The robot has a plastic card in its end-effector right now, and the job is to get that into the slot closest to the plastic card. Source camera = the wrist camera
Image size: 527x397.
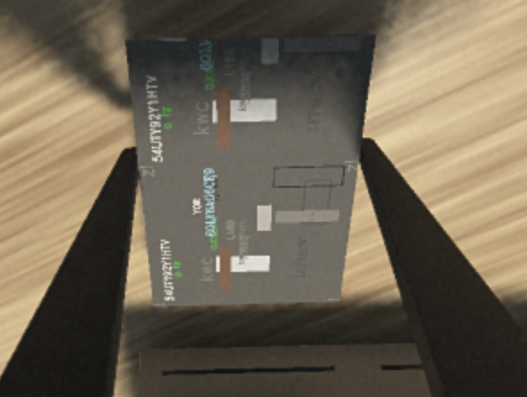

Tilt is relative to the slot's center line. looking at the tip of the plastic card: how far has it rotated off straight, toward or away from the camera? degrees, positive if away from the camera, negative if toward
+2°
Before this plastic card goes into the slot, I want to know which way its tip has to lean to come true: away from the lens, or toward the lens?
Toward the lens
